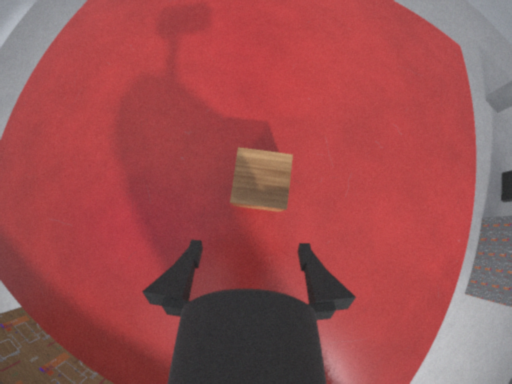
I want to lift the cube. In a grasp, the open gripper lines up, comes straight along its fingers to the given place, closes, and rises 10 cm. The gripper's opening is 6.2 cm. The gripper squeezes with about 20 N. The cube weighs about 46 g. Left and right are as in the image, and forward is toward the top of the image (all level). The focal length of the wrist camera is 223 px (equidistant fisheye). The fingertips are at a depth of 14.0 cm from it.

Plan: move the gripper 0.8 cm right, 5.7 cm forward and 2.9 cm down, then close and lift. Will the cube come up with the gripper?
Yes.

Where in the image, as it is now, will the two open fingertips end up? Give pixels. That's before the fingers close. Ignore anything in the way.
[222, 167] and [299, 170]

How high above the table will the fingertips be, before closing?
3.4 cm
